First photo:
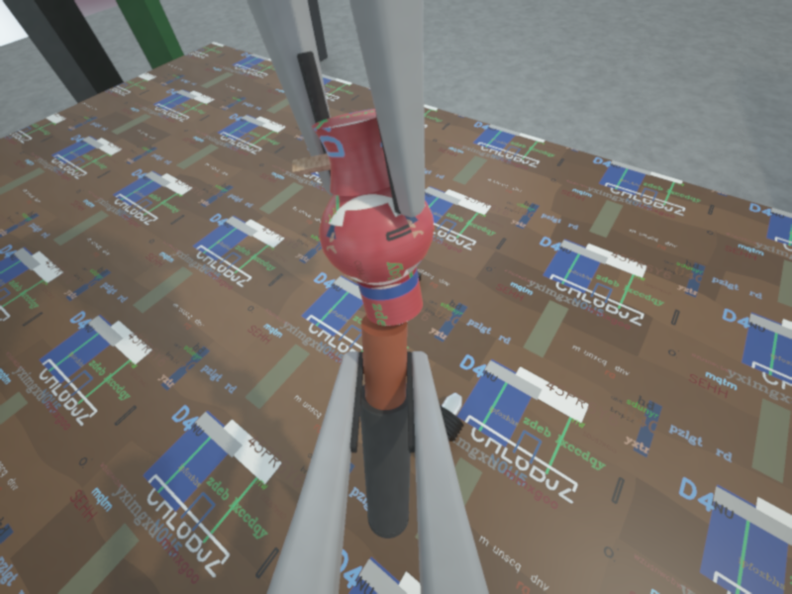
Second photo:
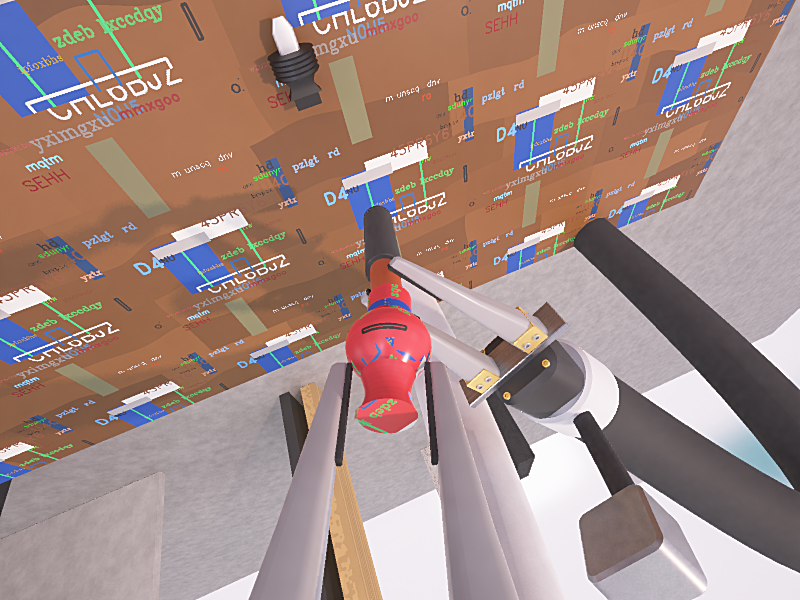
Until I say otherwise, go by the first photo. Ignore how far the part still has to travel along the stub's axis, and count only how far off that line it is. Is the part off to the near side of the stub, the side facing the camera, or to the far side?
far
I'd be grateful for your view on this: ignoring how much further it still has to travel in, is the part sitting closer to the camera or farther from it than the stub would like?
farther
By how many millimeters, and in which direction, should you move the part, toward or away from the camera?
3 mm toward the camera
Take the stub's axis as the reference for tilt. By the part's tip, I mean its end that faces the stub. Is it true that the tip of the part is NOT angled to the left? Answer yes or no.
yes
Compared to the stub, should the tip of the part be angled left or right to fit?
Left.
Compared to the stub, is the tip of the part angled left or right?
Right.
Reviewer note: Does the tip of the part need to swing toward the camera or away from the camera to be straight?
The tip needs to swing 2° toward the camera.
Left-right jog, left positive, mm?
4 mm
